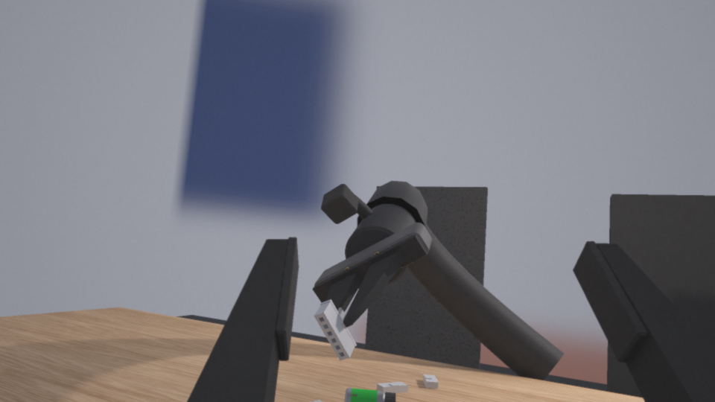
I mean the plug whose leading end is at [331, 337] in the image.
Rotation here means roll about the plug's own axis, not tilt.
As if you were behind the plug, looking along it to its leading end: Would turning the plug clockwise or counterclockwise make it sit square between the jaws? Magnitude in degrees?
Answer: clockwise, 5 degrees
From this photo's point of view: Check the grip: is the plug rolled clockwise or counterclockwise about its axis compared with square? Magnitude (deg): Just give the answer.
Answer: clockwise, 5 degrees
